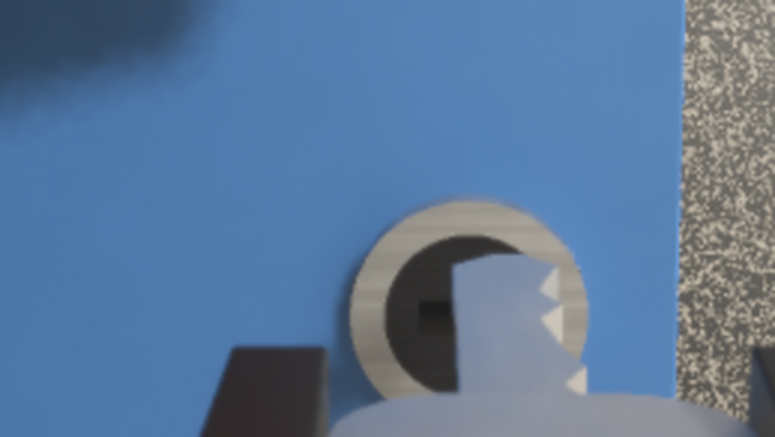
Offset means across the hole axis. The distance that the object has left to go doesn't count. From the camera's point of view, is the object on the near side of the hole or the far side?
The near side.
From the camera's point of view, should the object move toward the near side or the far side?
Toward the far side.
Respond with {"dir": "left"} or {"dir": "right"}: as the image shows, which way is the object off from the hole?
{"dir": "right"}
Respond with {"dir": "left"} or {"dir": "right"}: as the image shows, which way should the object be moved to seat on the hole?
{"dir": "left"}
